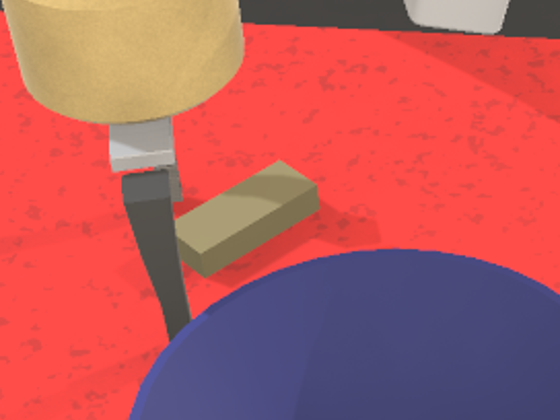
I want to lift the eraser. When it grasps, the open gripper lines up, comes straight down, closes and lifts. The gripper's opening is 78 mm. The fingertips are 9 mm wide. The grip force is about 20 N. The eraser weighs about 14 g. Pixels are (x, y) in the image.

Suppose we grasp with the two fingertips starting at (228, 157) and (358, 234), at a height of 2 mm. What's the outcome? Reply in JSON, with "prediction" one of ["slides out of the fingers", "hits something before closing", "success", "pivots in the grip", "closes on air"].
{"prediction": "success"}
